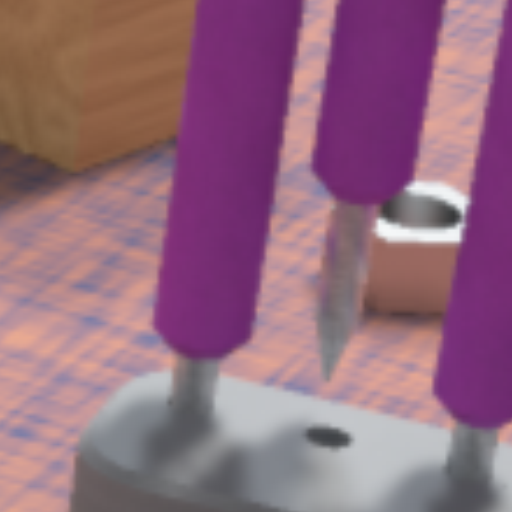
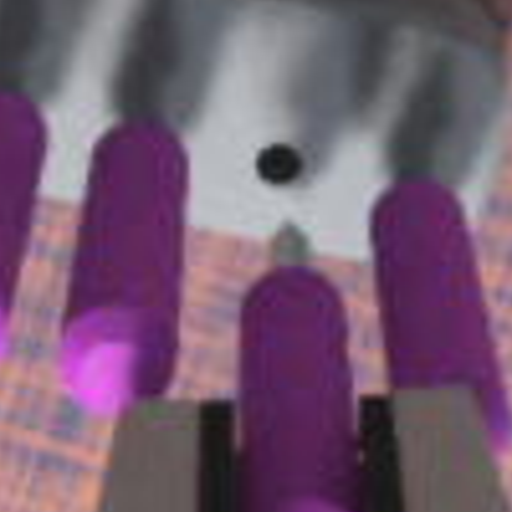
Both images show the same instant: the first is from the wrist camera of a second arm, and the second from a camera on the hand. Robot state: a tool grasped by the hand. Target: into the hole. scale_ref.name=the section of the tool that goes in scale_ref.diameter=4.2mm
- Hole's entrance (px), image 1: (328, 437)
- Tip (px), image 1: (326, 380)
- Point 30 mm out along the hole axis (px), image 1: (383, 121)
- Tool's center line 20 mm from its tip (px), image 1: (362, 172)
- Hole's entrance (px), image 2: (278, 165)
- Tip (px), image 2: (288, 221)
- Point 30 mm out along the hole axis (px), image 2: (282, 301)
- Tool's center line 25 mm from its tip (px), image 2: (293, 340)
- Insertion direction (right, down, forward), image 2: [-0.05, -0.41, 0.91]
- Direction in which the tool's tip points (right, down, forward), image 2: [-0.05, -0.41, 0.91]
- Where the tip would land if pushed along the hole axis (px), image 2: (287, 207)
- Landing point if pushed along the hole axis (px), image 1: (320, 415)

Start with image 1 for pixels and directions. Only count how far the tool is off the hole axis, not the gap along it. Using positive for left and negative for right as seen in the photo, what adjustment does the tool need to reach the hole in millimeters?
-1.1 mm

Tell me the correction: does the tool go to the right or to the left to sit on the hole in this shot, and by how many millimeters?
To the right, 1.1 millimeters

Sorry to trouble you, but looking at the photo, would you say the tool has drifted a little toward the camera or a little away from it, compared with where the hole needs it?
away

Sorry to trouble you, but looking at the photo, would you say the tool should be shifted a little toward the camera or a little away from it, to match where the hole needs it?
toward

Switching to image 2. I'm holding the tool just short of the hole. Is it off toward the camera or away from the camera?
It's off away from the camera.

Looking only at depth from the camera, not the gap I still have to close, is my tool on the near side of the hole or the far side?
It's on the far side.
